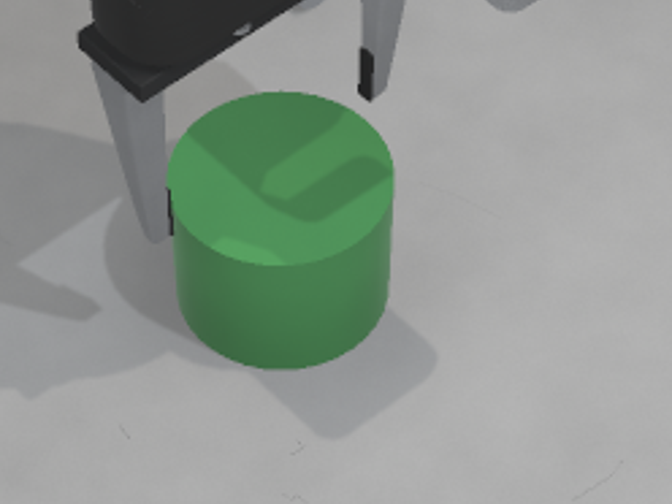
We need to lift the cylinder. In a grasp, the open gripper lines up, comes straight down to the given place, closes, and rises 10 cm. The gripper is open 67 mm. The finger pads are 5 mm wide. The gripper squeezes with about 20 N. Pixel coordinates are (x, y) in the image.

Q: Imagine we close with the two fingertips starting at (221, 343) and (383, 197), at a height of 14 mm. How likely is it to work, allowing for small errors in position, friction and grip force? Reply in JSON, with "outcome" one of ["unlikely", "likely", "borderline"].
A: {"outcome": "likely"}
